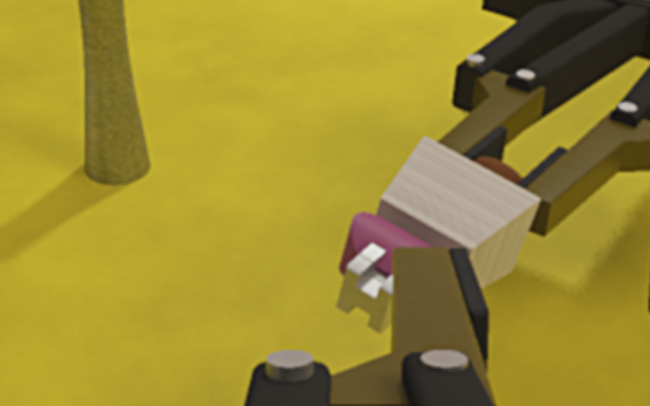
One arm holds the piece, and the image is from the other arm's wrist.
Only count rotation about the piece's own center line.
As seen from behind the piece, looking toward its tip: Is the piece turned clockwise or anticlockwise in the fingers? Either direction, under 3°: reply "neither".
Anticlockwise
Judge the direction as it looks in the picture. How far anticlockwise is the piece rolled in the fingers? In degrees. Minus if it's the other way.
-10.3
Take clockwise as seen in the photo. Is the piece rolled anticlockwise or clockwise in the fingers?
Clockwise
